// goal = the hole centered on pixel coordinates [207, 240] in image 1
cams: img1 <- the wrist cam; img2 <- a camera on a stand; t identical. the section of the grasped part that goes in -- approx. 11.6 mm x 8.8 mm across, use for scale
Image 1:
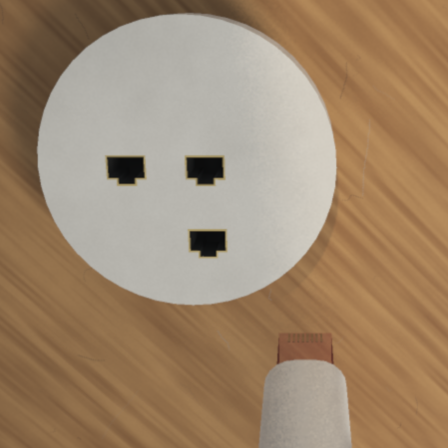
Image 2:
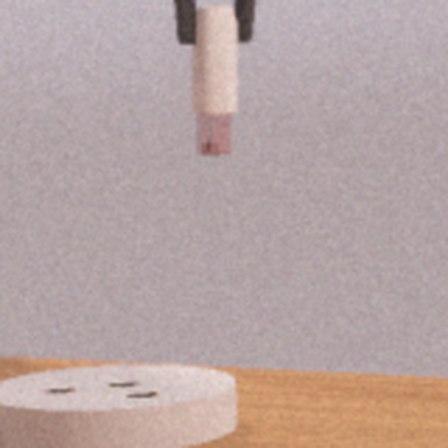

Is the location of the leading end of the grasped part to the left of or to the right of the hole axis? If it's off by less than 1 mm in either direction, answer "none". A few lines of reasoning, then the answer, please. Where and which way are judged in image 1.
Tip at (305, 345), hole at (207, 240)
Gap along the axis ≈ 87.9 mm
Pushed straight in, it lands at (307, 222)
Its miss has a component of 93.1 px to the right
Scale that way ≈ 2.92 px/mm
Offset = 93.1 / 2.92 = 31.9 mm
=> Right

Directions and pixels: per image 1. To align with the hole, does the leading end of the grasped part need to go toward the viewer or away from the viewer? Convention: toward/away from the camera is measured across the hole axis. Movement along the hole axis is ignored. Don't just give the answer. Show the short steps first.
Image 1: tip at (305, 345), hole at (207, 240)
Image 2: tip at (213, 153), hole at (142, 395)
Let g be the gap along the axis, d the offset away from image 1's camera, and s the offset to the right in image 1
s ≈ 31.9 mm
In image 1 it looks 13.3 mm out along the axis: 0.36 g + 0.92 d - 0.17 s = 13.3
In image 2 it looks 89.3 mm out along the axis: 0.98 g - 0.18 d + 0.01 s = 89.3
Solving: g = 88.2 mm, d = -14.2 mm
=> Away

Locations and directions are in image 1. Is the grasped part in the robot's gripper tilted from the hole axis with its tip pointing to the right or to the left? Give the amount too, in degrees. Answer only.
Left, 2 degrees

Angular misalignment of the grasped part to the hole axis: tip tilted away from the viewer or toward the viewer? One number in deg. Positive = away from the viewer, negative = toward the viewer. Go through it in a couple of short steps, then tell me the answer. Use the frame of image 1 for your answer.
If it were straight, the grasped part would be seen about 28° from end-on
It's seen about 33° from end-on
Its tail end leans 33 - 28 = 5° away from the viewer, so its tip points toward the viewer
=> -5
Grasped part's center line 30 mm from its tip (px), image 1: (305, 437)
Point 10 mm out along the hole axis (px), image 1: (203, 250)
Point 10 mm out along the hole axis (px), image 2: (141, 369)
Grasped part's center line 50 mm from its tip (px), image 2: (214, 14)
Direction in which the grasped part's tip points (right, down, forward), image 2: [0.01, 0.92, 0.38]
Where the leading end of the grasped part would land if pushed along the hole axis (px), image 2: (221, 384)
